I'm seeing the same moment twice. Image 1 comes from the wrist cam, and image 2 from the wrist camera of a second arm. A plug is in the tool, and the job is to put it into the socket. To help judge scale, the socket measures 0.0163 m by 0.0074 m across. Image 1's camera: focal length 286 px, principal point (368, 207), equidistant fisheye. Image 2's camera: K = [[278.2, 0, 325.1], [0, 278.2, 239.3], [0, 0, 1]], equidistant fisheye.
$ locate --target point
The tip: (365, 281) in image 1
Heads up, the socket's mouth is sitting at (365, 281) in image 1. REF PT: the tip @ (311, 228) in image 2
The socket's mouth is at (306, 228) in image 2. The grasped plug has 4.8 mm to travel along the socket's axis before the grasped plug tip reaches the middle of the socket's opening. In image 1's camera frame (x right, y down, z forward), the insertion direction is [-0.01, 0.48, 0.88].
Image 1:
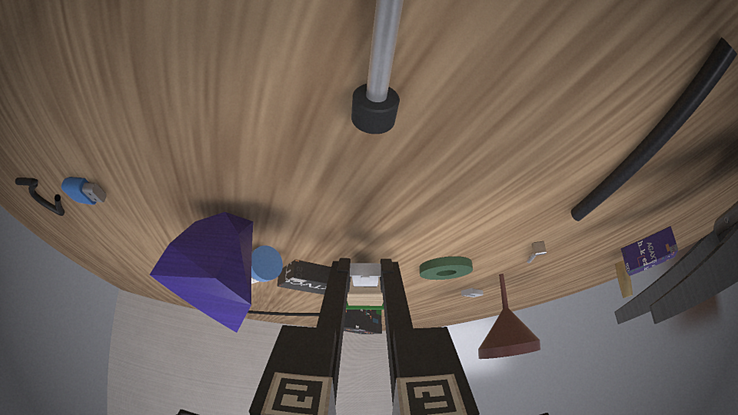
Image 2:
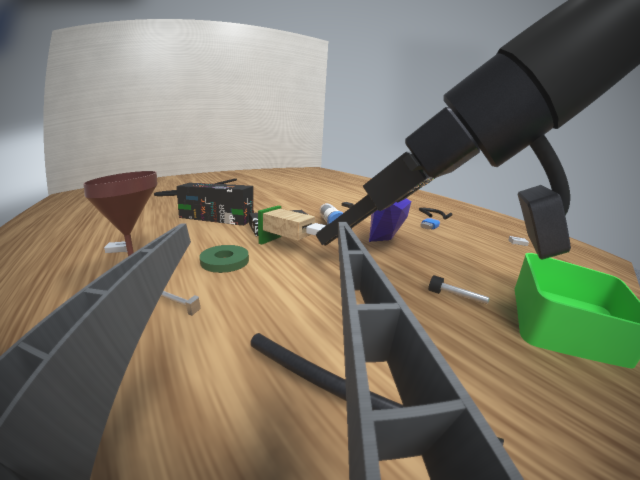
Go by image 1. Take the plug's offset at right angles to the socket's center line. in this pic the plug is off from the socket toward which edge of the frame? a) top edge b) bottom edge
b
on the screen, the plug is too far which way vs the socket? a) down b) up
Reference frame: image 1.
a
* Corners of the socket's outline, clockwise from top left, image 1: (353, 276), (377, 276), (377, 286), (353, 286)
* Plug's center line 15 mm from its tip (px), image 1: (365, 275)
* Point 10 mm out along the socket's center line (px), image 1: (365, 277)
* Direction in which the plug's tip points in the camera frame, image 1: [-0.01, 0.48, 0.88]
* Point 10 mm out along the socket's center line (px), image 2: (315, 230)
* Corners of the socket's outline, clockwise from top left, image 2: (302, 226), (311, 222), (311, 229), (301, 233)
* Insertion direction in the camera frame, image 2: [-0.84, -0.23, 0.49]
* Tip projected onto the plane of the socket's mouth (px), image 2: (307, 227)
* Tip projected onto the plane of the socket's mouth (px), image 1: (365, 283)
